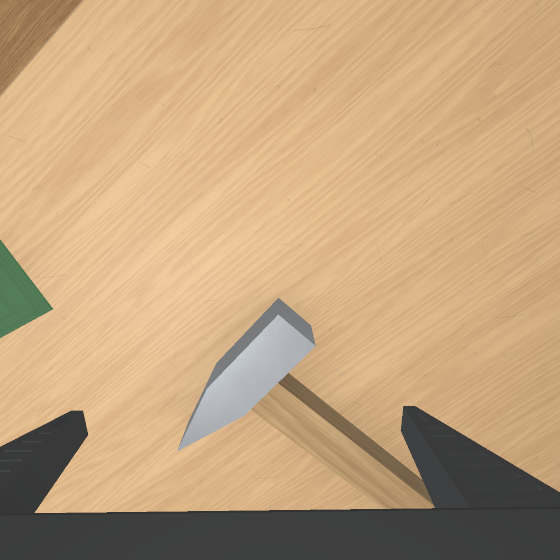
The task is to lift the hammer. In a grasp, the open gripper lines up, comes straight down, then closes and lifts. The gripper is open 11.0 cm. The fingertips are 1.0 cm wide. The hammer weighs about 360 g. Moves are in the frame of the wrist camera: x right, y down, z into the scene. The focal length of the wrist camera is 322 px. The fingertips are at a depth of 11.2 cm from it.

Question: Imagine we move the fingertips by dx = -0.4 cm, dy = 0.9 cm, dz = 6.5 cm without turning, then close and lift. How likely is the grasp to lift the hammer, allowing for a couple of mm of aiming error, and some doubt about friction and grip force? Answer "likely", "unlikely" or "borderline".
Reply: borderline
